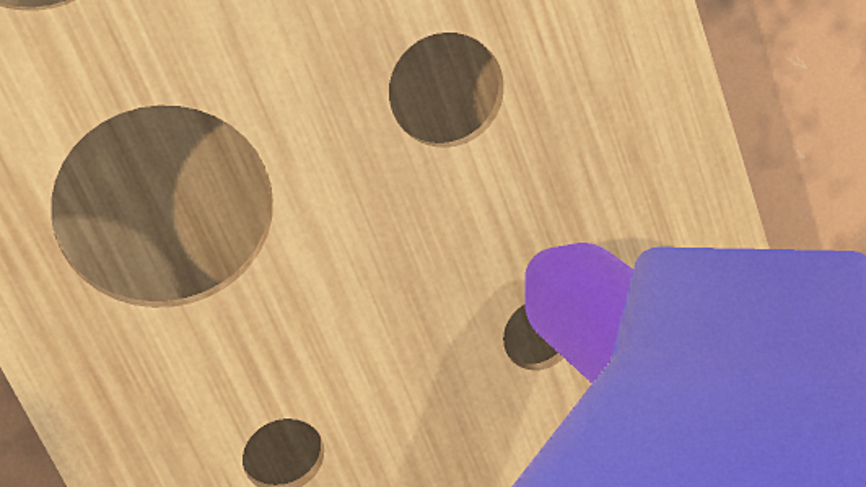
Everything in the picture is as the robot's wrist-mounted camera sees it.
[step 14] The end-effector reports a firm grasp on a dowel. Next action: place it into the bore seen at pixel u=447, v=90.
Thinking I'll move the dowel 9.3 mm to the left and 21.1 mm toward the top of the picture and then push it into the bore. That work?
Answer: No. Swing the dowel's back end 3.6° to the left, pivoting on its tip. Then make that move, and slide it straight in.
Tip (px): (551, 274)
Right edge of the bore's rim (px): (503, 84)
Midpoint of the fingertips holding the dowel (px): (751, 419)
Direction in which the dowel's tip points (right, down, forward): [-0.47, -0.29, 0.83]
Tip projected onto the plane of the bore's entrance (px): (535, 258)
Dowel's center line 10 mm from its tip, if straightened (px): (580, 303)
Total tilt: 3.6°
